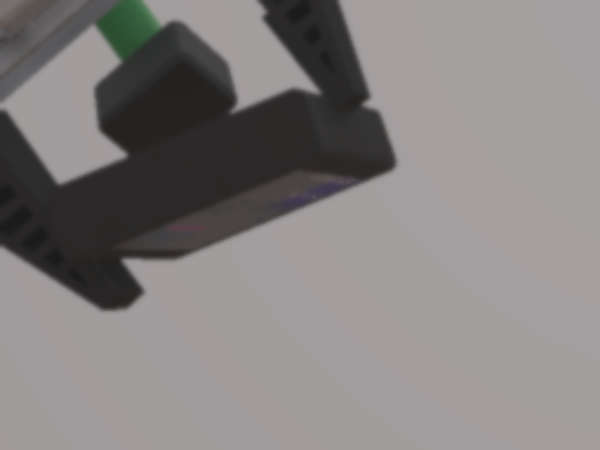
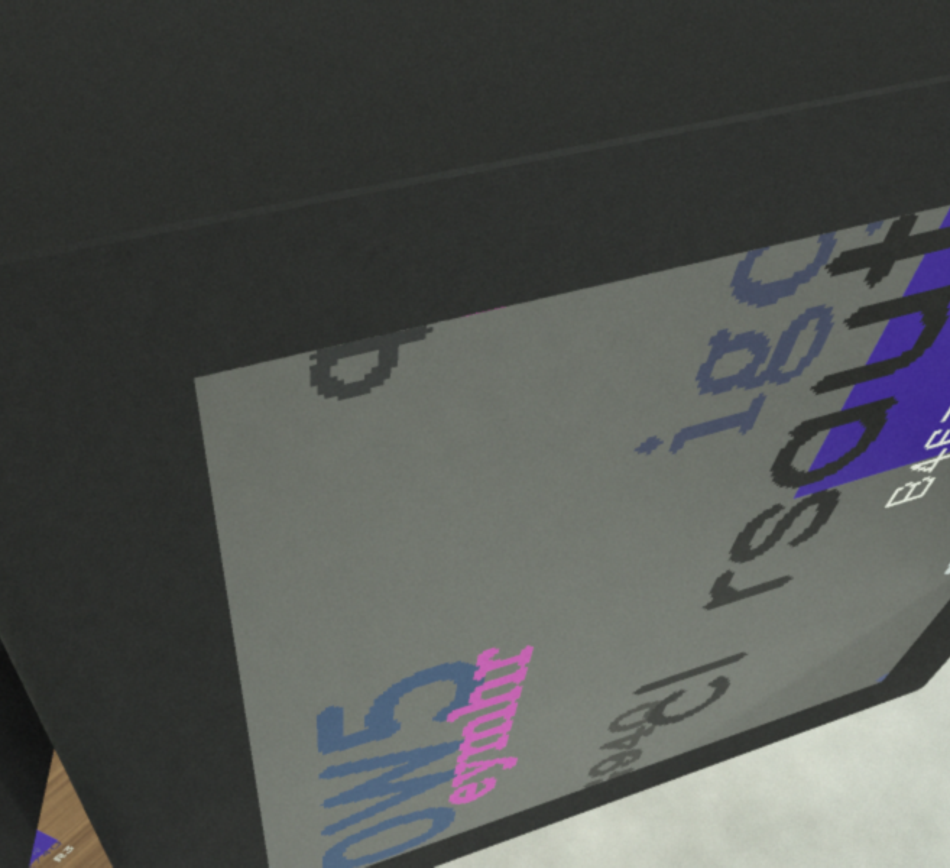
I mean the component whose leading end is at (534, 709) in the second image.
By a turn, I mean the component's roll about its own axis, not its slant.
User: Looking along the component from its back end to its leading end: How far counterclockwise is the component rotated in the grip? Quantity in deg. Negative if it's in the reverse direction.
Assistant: 19
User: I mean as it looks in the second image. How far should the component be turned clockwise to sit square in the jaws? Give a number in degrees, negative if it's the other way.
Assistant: 19
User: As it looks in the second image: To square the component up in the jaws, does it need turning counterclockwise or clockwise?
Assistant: Clockwise
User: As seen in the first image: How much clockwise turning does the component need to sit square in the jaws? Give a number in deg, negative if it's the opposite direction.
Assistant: -19
